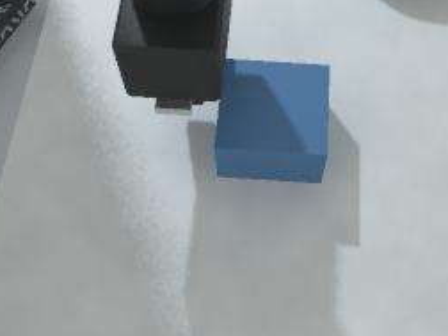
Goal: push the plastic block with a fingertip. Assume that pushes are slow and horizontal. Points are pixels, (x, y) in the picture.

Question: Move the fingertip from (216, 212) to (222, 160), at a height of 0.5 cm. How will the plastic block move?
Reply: It slides, and turns clockwise by about 25° (seen from above).
